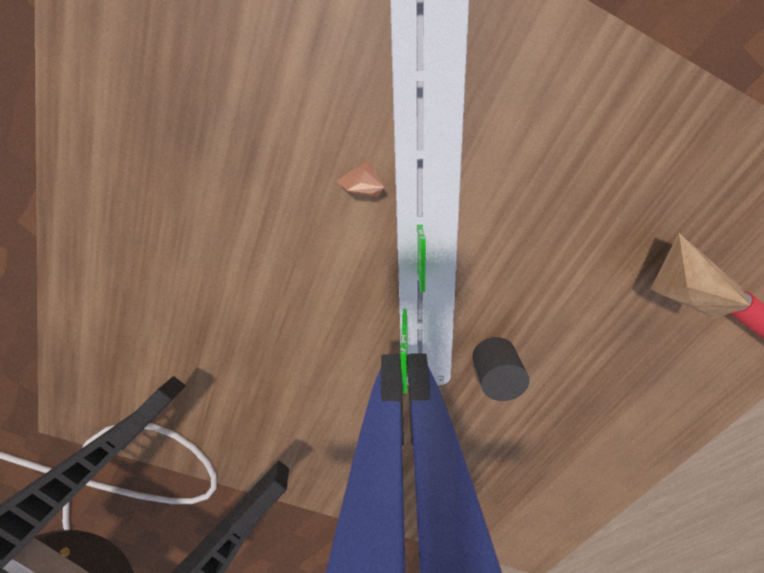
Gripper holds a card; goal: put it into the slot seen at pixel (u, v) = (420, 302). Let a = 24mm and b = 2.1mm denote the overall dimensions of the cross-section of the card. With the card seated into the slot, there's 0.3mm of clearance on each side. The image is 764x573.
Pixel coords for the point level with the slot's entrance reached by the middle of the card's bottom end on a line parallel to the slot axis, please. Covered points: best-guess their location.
(405,325)
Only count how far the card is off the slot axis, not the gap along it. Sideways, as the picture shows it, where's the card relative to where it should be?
Too far left
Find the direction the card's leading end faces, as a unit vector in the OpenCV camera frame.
[0.08, -0.52, 0.85]
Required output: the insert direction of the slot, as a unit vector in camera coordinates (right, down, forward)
[0.03, -0.45, 0.89]
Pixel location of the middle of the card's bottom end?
(405,327)
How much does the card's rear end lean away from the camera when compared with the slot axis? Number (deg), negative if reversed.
5
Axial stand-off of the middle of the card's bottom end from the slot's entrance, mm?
2.3 mm
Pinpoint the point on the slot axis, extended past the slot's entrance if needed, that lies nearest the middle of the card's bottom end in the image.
(420,304)
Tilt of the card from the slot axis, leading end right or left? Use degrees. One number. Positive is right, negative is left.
3
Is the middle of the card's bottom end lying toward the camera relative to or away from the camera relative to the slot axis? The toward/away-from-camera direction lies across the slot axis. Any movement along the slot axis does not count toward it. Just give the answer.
away
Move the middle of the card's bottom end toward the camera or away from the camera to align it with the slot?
toward
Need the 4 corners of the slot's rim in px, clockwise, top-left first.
(417,280), (422,280), (422,323), (417,323)
